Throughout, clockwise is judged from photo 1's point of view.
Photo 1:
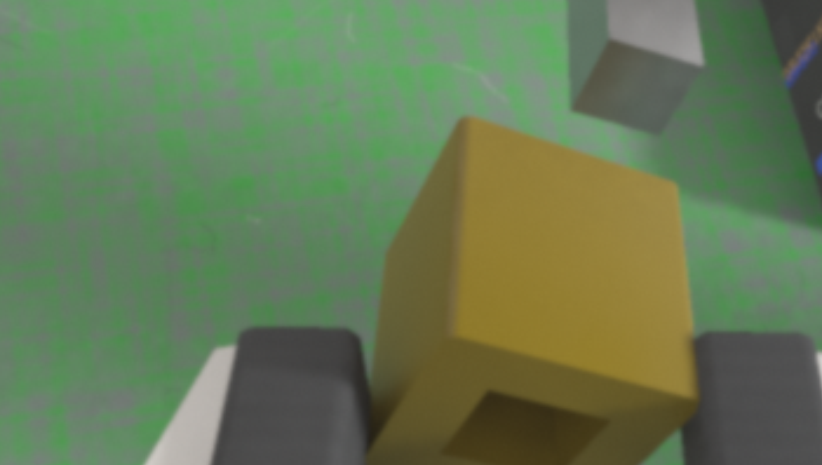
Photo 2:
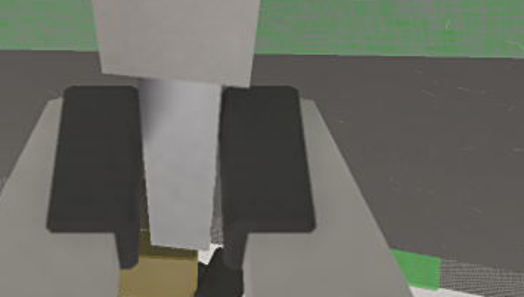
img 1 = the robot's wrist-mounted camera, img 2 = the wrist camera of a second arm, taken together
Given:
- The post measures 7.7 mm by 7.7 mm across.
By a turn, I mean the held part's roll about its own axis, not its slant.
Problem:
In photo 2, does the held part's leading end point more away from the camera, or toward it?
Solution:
toward
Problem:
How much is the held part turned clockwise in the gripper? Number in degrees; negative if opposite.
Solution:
+23.6
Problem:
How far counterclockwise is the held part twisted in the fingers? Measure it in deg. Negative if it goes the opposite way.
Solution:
-23.6
